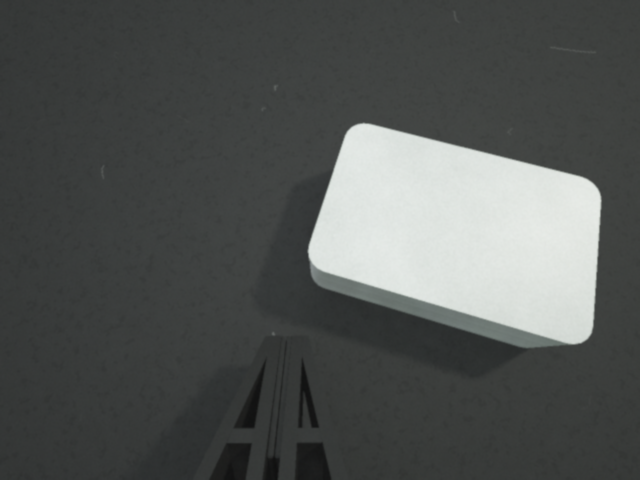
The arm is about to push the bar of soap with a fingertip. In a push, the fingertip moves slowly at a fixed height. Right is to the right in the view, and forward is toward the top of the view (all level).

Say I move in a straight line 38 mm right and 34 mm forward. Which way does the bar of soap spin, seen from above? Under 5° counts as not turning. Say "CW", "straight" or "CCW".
CW
